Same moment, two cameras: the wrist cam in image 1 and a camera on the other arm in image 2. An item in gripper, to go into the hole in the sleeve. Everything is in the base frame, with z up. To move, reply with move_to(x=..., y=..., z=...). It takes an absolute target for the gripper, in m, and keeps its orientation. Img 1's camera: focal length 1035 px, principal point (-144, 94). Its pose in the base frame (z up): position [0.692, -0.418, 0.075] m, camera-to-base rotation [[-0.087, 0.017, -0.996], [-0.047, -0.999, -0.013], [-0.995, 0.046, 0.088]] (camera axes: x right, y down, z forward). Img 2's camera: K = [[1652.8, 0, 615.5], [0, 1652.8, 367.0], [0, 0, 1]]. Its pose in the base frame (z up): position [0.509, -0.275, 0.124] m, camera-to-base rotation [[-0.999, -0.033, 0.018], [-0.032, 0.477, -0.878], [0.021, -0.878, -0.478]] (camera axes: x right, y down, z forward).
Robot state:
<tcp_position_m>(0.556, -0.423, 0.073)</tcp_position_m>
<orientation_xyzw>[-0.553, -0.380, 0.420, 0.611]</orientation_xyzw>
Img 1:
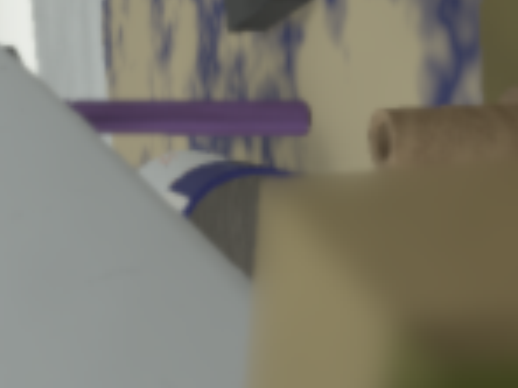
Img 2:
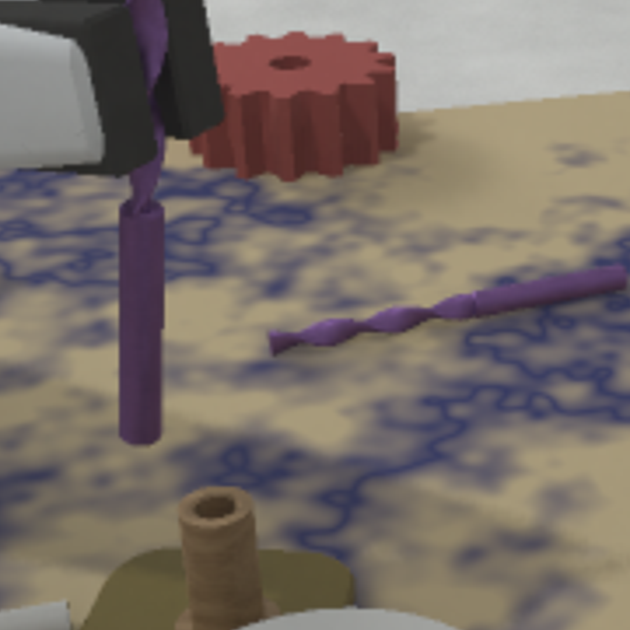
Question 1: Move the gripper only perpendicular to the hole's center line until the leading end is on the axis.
move_to(x=0.550, y=-0.427, z=0.073)
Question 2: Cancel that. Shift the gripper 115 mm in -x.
move_to(x=0.441, y=-0.423, z=0.073)
